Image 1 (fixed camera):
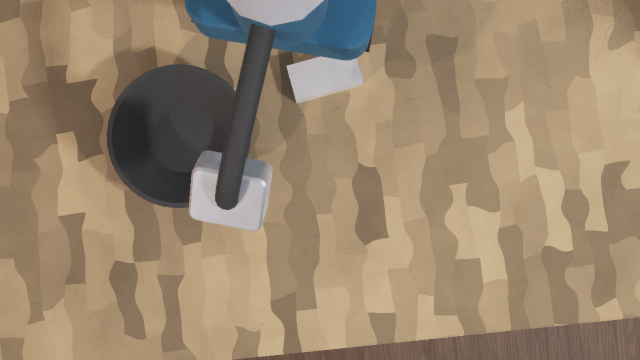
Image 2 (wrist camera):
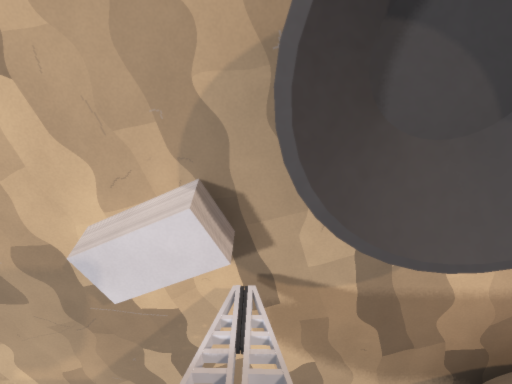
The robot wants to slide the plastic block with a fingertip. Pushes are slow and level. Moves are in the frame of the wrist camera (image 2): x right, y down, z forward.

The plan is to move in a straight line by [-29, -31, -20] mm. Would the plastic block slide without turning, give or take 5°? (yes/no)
no
